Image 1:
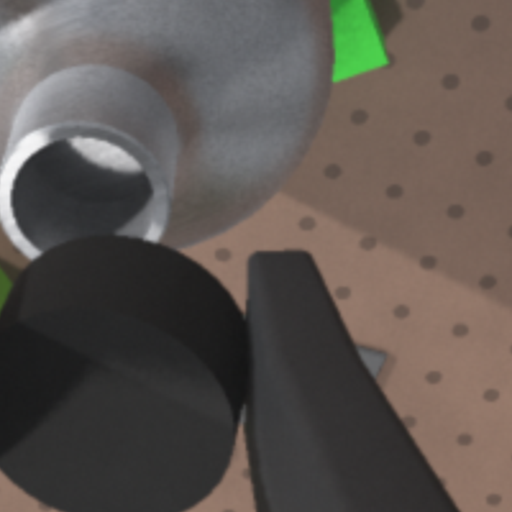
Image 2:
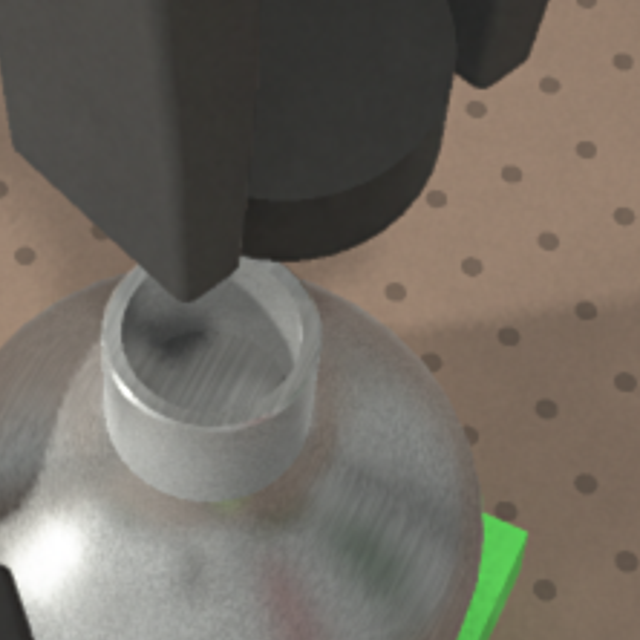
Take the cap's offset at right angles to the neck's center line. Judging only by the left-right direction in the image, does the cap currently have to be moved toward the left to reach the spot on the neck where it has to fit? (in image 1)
Yes
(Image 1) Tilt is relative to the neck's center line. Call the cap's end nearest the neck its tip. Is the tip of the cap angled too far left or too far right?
Too far right
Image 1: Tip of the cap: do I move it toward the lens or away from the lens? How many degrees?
Away from the lens, 5°
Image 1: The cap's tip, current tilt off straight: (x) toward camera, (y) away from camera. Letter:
x
